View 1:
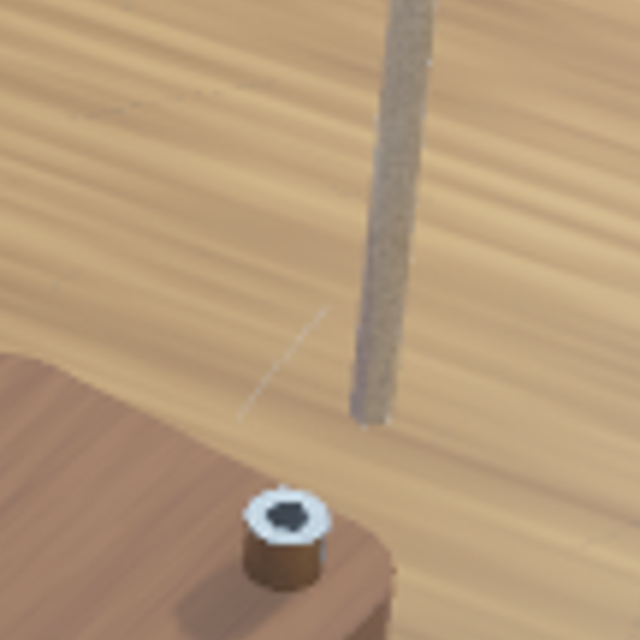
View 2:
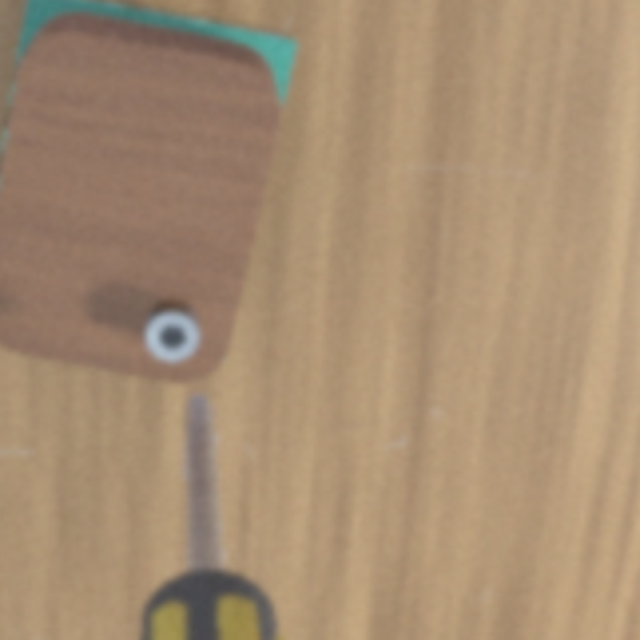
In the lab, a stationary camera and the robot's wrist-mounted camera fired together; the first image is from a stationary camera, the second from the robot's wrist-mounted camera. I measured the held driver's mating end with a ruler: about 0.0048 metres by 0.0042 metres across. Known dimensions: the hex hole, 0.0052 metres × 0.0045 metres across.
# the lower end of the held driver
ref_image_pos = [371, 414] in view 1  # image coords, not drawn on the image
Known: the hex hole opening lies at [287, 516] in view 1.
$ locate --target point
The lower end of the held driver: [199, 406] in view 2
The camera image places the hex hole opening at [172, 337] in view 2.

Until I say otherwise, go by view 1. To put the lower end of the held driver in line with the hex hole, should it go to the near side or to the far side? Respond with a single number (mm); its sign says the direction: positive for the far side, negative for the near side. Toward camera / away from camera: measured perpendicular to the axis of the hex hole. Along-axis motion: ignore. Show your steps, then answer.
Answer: View 1: leading end at [371, 414], hex hole at [287, 516]
View 2: leading end at [199, 406], hex hole at [172, 337]
Let g be the gap along the axis, d the offset away from view 1's camera, and s the offset to the right in view 1
s ≈ 7.7 mm
In view 1 it looks 11.4 mm out along the axis: 0.75 g + 0.67 d - 0.01 s = 11.4
In view 2 it looks 4.7 mm across the axis (right is positive): 0.94 d + 0.35 s = 4.7
Solving: g = 13.4 mm, d = 2.1 mm
Answer: -2.1

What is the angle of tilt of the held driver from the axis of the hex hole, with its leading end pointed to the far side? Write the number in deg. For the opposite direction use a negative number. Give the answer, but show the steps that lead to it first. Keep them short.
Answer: If it were straight, the held driver would be seen about 49° from end-on
It's seen about 51° from end-on
Its back end leans 51 - 49 = 2° to the far side, so its leading end points to the near side
Answer: -2

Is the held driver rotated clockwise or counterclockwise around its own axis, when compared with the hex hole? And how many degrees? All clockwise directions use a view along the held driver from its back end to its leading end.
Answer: Hard to tell from this view: probably between 1° counterclockwise and 35° counterclockwise. A closer look or another angle would help.
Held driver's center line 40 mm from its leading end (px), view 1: [402, 106]
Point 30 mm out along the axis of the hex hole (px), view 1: [309, 297]
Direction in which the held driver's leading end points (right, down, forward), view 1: [-0.06, 0.83, 0.56]
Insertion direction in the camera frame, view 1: [-0.07, 0.82, 0.57]
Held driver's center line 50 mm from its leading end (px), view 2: [206, 566]
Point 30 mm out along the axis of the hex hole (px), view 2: [169, 414]
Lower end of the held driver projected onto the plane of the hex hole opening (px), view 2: [198, 372]
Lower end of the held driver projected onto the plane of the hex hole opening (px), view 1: [360, 511]
